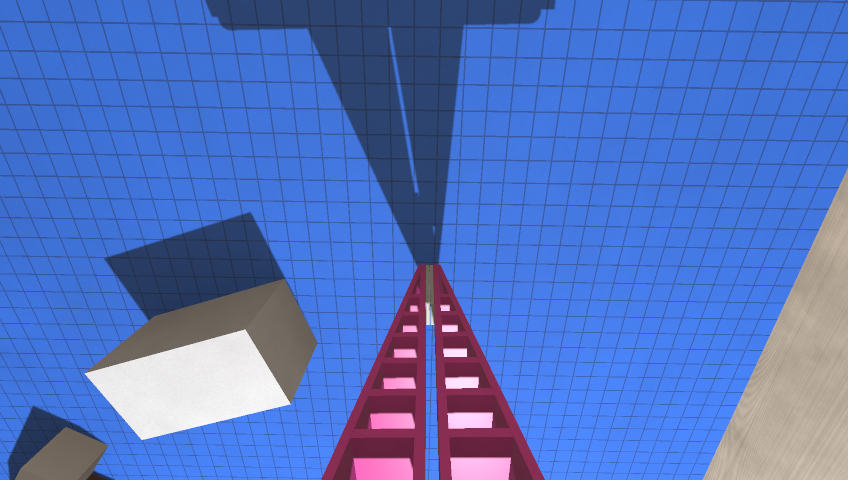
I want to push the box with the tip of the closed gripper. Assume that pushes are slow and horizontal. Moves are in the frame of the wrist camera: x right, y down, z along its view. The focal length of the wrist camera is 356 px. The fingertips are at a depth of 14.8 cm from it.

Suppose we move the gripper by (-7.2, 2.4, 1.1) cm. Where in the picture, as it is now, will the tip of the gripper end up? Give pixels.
(266, 326)

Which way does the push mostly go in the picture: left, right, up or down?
left

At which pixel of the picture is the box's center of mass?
(216, 356)

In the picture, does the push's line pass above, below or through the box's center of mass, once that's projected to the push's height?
Through it

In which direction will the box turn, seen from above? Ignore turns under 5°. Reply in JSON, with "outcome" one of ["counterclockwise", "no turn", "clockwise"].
{"outcome": "no turn"}

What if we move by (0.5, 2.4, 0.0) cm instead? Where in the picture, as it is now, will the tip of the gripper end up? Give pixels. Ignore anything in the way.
(442, 332)
